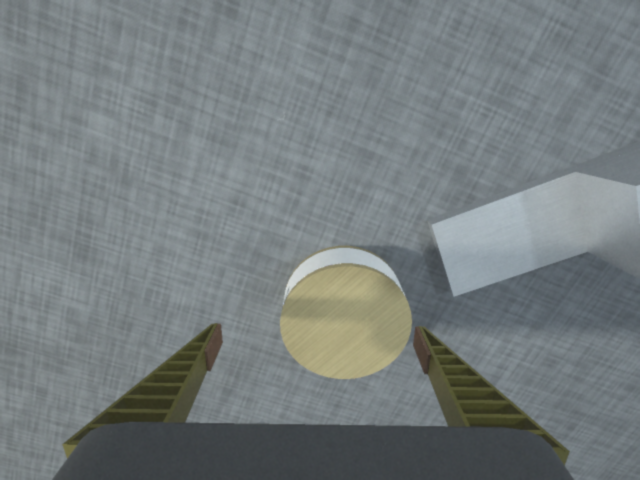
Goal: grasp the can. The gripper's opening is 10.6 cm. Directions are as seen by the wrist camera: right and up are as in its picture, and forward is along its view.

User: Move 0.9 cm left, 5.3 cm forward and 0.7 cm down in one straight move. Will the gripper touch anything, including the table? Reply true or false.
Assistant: true

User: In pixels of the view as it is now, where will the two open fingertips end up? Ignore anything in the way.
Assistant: (230, 322) and (381, 324)
